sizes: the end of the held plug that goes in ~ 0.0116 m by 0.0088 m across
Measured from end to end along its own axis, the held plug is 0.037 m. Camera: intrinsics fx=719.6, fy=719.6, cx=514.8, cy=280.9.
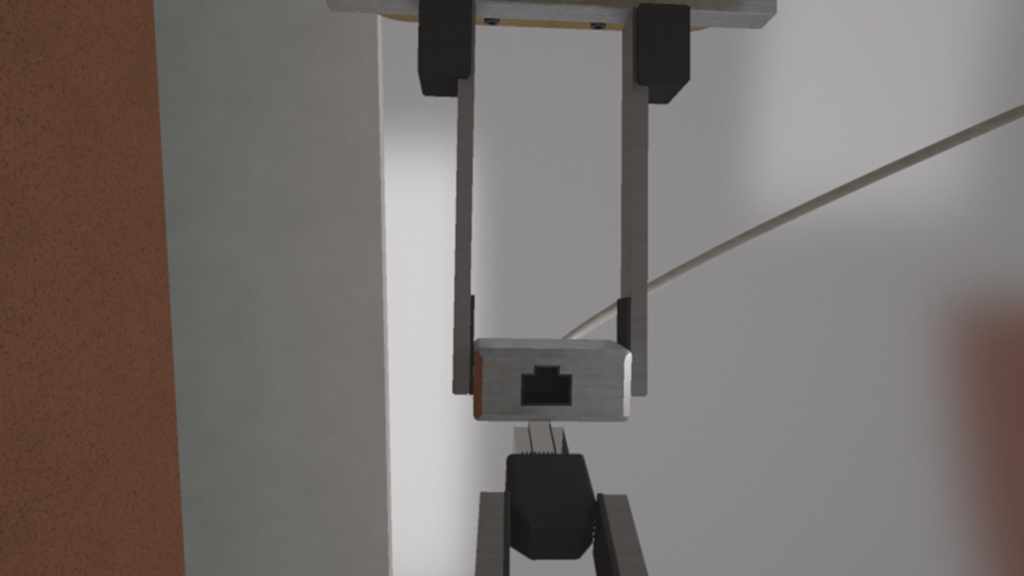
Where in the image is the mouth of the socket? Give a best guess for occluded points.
x=546, y=389
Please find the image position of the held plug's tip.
x=537, y=438
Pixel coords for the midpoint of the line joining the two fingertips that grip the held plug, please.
x=551, y=522
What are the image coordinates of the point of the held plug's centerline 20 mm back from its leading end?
x=546, y=490
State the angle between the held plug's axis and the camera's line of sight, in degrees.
32 deg
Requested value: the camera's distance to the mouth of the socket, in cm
19.2 cm
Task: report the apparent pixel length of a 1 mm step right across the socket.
3.8
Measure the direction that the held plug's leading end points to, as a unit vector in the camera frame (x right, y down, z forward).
[-0.06, -0.34, 0.94]
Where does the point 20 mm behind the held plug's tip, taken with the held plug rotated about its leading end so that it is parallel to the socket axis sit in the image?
x=546, y=463
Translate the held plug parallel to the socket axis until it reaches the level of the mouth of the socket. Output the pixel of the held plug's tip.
x=530, y=418
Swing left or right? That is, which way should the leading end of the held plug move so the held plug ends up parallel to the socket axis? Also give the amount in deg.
0 deg
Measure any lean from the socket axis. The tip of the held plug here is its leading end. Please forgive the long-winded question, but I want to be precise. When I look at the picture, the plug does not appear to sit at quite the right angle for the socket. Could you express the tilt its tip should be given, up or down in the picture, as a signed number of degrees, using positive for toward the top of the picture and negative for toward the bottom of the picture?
-17°
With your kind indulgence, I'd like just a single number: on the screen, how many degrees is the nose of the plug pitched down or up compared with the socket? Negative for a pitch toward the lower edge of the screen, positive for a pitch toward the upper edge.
+17°
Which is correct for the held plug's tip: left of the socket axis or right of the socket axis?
Left
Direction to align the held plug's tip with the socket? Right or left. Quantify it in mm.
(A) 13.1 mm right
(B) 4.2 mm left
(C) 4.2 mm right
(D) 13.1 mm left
C
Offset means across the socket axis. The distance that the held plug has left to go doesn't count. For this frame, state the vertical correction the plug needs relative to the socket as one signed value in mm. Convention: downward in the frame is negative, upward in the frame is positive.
+7.4 mm
